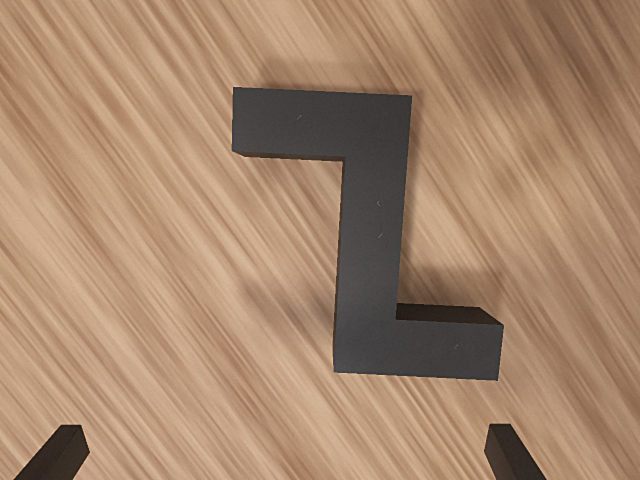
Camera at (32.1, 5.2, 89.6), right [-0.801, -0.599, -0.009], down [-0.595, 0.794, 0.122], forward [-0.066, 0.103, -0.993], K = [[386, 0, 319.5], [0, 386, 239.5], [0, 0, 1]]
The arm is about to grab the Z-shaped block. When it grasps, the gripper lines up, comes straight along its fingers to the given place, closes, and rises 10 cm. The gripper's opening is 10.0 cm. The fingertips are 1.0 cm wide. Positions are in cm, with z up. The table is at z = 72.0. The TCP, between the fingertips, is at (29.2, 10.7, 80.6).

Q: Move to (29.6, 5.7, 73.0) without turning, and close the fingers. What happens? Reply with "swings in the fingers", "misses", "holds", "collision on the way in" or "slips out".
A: holds

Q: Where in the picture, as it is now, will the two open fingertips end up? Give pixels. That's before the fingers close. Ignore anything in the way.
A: (249, 237) and (481, 235)

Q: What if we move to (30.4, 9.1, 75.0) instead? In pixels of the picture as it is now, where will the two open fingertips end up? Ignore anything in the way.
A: (169, 300) and (427, 299)

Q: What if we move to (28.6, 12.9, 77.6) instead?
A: (121, 440) and (418, 439)

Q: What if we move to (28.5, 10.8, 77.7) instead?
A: (156, 397) and (463, 396)

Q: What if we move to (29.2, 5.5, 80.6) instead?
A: (203, 276) and (629, 273)
